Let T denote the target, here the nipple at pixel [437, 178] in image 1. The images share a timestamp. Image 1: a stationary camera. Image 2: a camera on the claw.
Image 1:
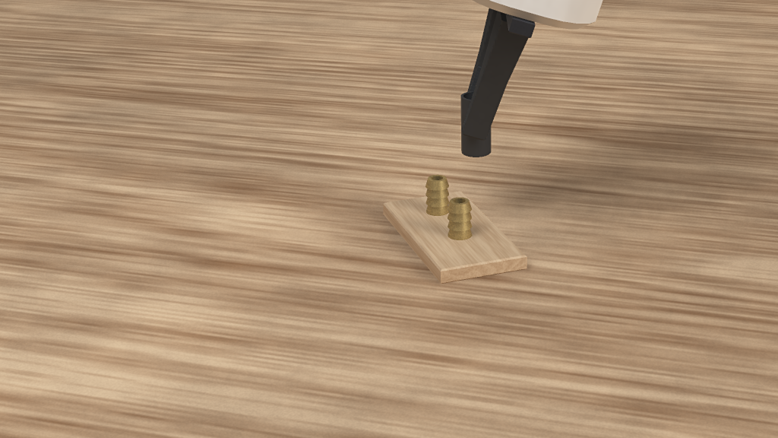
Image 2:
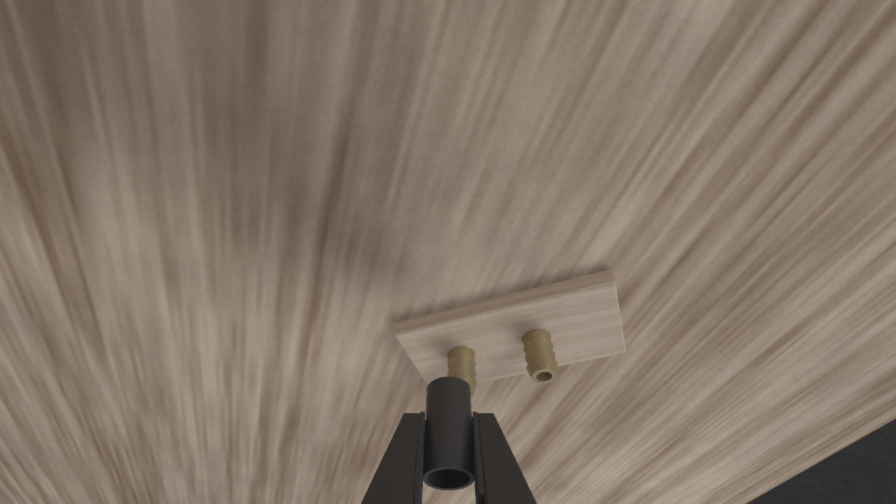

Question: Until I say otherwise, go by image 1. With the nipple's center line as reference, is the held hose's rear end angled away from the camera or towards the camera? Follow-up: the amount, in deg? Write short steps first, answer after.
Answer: If it were straight, the held hose would be seen about 69° from end-on
It's seen about 69° from end-on
Its rear end leans 69 - 69 = 0°
=> 0 degrees
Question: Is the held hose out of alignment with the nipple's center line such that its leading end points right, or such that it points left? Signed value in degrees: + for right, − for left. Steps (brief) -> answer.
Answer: Leading end at (476, 152)
10 mm back along its center line: (476, 130)
If it were straight, that would be at (476, 130)
The difference has a component of 0.0 px left
At about 2.36 px/mm, that's 0.0 / 2.36 = 0.0 mm
Its rear end leans asin(0.0 / 10) = 0° that way
=> 0
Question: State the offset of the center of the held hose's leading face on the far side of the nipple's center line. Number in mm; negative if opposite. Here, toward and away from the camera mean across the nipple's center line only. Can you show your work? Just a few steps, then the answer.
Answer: Image 1: leading end at (476, 152), nipple at (437, 178)
Image 2: leading end at (448, 388), nipple at (462, 393)
Let g be the gap along the axis, d the offset away from image 1's camera, and s the offset to the right in image 1
s ≈ 16.9 mm
In image 1 it looks 10.7 mm out along the axis: 0.93 g + 0.37 d - 0.01 s = 10.7
In image 2 it looks -4.0 mm across the axis (right is positive): -1.0 d + 0.05 s = -4.0
Solving: g = 9.8 mm, d = 4.8 mm
=> 4.8
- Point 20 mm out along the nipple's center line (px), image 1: (436, 134)
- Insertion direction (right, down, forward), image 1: [0.03, 0.92, 0.40]
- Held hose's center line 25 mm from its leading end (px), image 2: (448, 477)
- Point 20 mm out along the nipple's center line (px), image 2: (464, 452)
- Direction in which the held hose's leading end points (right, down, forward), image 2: [0.00, -0.63, 0.78]
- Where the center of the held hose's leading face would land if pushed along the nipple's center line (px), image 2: (448, 361)
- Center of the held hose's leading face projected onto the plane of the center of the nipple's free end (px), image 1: (476, 173)
